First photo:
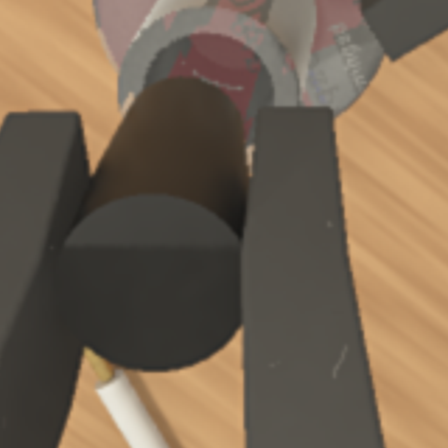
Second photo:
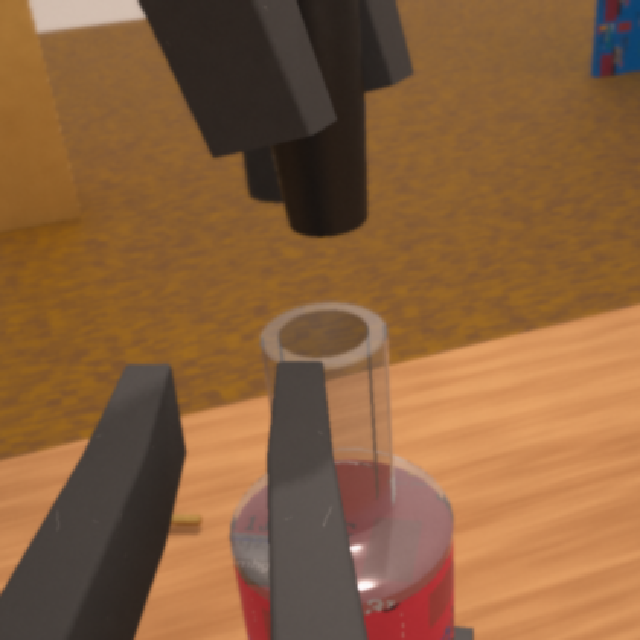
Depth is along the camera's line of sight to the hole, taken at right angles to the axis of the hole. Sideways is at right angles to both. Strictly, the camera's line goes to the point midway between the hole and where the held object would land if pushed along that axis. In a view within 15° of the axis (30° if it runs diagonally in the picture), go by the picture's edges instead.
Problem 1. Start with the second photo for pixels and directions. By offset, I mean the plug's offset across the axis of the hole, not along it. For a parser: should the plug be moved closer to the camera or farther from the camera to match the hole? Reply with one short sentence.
It should be moved farther from the camera.
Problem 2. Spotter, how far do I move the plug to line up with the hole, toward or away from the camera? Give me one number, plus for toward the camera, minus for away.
-2.1 mm
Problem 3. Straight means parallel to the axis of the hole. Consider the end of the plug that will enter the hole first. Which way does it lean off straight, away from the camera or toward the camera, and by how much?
Away from the camera, 3°
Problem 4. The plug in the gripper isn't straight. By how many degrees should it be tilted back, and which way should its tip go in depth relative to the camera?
3°, tip toward the camera
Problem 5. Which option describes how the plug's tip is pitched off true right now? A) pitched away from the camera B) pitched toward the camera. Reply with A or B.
A
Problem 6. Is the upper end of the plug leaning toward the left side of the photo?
Yes
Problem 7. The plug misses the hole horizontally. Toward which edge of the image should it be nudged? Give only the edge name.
left
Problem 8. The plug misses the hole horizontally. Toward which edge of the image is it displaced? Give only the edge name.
right
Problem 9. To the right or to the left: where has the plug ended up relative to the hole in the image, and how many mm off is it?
To the right, 2.7 mm
